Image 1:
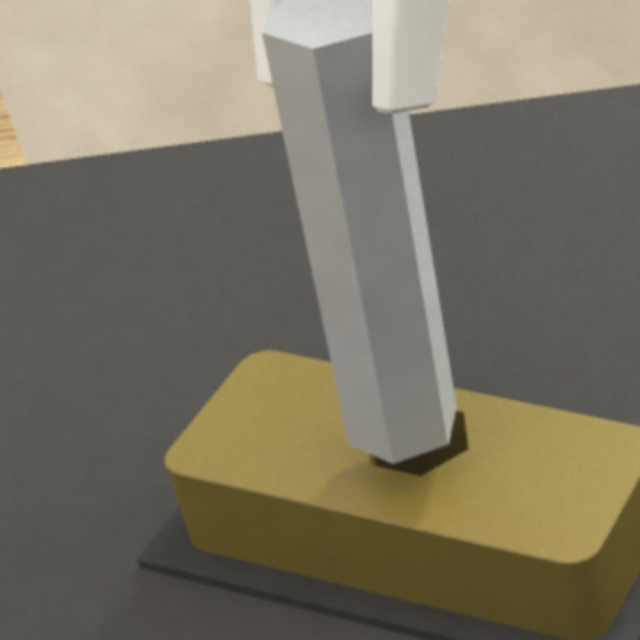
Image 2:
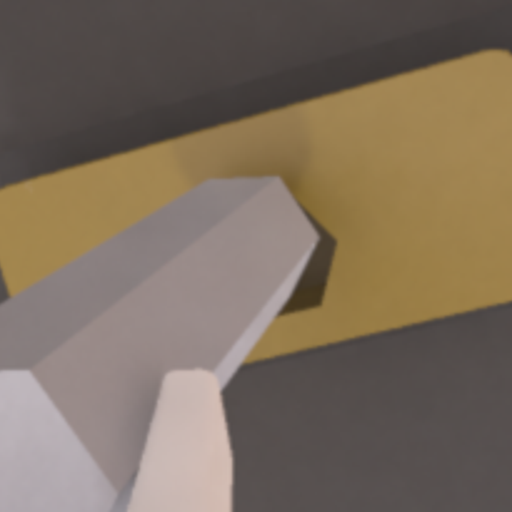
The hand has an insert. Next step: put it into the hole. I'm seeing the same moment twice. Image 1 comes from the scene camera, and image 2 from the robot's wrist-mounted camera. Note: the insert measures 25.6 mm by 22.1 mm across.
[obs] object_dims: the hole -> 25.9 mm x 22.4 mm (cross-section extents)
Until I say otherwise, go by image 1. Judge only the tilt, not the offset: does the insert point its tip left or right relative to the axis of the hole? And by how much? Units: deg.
left, 1 degree
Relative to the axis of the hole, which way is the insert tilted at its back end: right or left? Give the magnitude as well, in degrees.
right, 1 degree
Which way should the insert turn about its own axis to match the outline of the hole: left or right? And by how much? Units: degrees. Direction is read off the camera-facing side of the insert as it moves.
right, 12 degrees
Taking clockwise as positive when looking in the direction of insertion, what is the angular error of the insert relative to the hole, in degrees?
12°
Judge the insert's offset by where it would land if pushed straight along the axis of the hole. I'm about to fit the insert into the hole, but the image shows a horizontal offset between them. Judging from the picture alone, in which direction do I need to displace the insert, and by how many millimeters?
Right, 2.6 mm.
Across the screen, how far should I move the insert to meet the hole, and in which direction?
2.6 mm to the right
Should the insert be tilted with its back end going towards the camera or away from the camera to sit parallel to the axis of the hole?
towards
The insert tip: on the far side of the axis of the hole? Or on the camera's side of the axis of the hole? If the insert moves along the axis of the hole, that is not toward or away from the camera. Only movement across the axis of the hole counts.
camera's side
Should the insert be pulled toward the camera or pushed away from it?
pushed
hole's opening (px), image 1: (417, 438)
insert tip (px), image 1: (403, 425)
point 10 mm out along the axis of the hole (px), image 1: (410, 405)
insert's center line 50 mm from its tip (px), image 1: (368, 241)
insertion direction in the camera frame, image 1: [0.05, 0.74, 0.67]
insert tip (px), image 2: (248, 238)
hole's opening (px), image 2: (272, 257)
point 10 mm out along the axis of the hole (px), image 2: (259, 268)
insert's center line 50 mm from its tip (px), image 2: (162, 319)
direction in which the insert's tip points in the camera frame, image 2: [0.14, -0.23, 0.96]
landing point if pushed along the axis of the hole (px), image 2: (260, 230)
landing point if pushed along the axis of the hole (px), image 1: (409, 454)
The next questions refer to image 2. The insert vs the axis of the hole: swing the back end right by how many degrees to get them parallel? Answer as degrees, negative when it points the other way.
-1
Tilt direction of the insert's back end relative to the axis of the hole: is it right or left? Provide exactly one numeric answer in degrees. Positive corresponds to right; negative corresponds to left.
1
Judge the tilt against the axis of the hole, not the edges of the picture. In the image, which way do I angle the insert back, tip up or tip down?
Tip down
